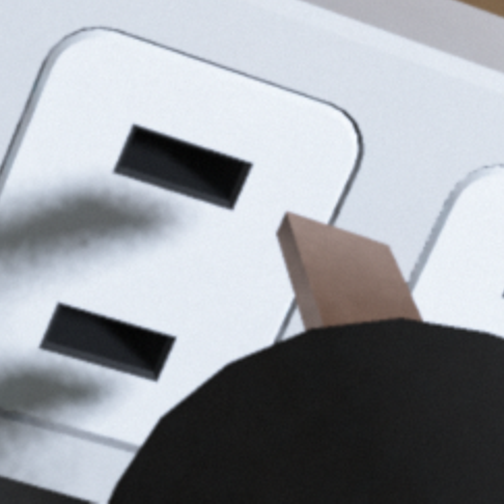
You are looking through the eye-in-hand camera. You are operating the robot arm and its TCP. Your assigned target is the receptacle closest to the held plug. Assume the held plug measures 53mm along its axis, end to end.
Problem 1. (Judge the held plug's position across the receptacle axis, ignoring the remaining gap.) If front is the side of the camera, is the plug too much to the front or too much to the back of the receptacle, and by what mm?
Too much to the back, 2.3 mm.

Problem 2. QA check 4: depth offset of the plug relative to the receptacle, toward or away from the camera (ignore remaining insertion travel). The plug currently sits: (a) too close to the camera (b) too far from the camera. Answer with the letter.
b

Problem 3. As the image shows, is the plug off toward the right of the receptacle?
Yes

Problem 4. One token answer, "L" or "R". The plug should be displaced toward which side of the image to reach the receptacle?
L

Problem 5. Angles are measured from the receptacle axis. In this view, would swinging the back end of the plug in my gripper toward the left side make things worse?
Yes

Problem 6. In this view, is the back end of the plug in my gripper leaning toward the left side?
Yes
